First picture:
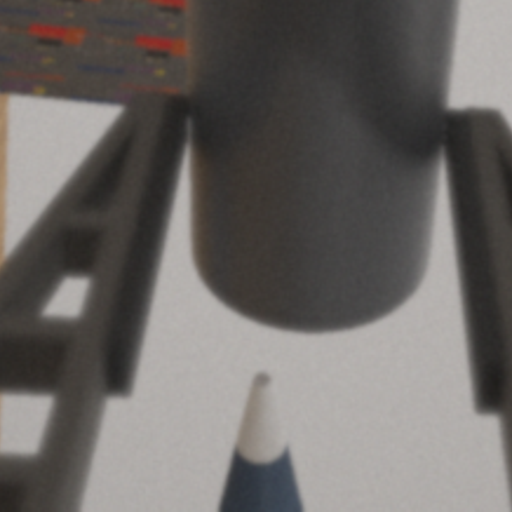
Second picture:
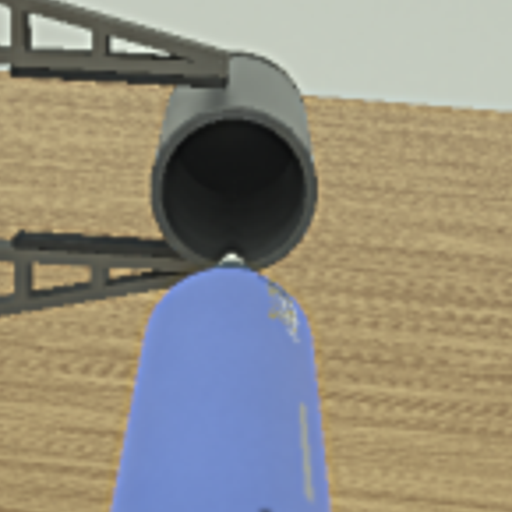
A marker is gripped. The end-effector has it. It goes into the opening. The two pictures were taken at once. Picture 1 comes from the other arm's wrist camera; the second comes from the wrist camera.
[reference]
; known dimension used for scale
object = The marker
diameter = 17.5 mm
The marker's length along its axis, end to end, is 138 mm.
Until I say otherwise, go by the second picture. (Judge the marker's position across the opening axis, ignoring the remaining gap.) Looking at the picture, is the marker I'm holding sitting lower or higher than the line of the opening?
lower
